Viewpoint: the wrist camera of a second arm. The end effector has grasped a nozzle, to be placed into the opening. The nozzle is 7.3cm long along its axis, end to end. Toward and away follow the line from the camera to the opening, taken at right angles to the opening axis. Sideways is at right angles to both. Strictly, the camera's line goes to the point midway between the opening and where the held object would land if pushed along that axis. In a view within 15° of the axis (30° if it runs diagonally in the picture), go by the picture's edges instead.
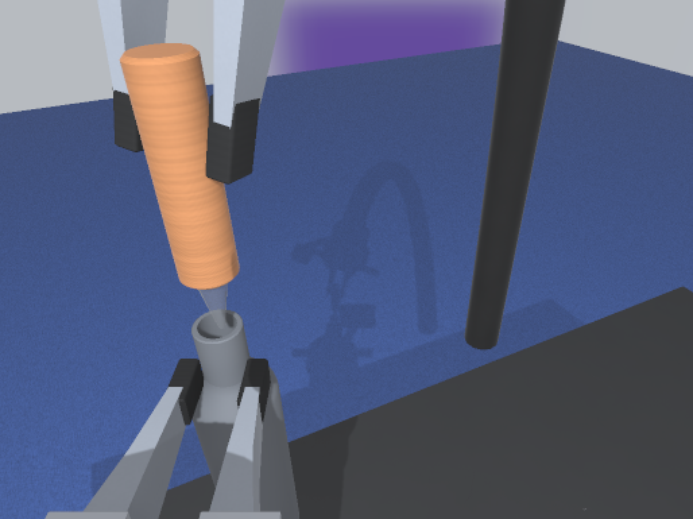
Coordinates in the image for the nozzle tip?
(222, 326)
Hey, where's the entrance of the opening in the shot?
(217, 325)
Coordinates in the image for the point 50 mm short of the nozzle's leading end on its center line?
(184, 160)
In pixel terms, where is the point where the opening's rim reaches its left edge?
(197, 329)
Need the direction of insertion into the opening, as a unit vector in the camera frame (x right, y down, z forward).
[0.01, 0.77, 0.64]
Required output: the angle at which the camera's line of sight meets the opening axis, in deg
49.1°
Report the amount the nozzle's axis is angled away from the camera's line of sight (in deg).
51.6°
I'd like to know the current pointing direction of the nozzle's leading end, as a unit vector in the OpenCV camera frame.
[0.02, 0.80, 0.60]
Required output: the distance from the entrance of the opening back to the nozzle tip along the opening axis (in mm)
2.8 mm
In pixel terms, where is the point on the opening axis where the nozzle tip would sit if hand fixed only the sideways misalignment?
(215, 318)
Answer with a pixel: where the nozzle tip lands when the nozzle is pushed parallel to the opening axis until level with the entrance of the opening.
(223, 333)
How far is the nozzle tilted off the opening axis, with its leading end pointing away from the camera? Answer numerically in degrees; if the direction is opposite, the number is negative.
-2.8
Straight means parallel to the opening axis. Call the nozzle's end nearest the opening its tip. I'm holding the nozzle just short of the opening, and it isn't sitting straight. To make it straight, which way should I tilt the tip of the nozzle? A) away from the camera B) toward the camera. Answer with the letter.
A
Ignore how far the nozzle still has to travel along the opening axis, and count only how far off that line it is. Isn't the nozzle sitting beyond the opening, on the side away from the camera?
No
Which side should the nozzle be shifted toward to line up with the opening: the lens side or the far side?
the far side
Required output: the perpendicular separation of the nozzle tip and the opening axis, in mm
4.6 mm
